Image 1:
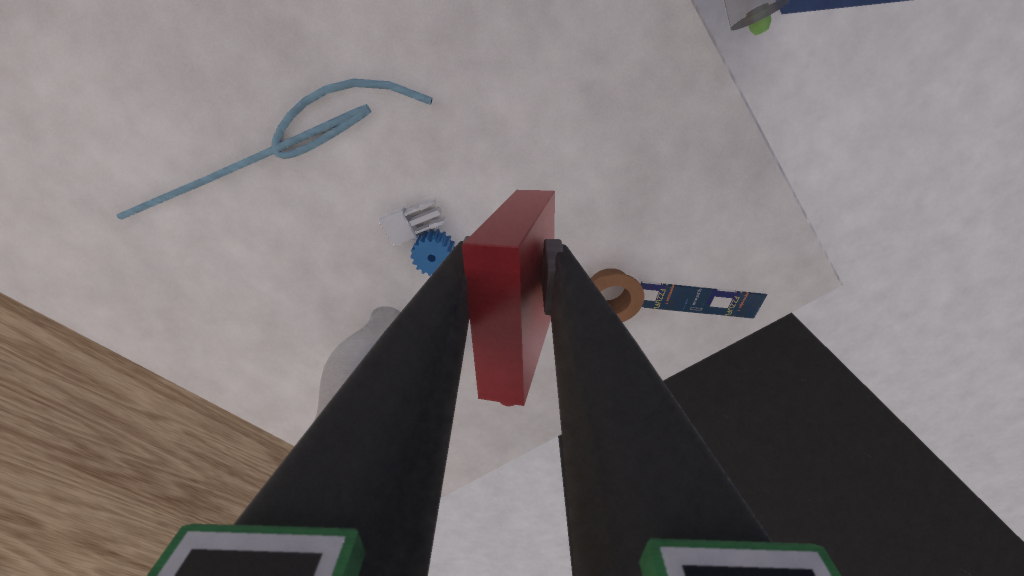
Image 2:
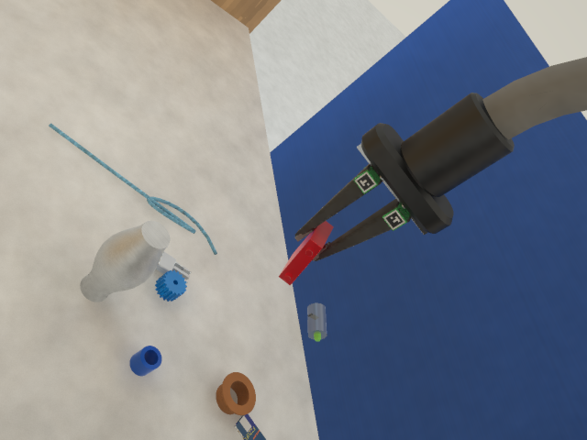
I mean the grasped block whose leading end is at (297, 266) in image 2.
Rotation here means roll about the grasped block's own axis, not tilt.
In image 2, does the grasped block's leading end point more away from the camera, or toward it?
Toward

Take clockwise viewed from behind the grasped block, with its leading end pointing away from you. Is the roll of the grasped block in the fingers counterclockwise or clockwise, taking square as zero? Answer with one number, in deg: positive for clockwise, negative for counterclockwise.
14

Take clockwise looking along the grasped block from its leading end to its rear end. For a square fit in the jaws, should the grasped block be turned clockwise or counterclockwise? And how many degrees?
Clockwise, 14°
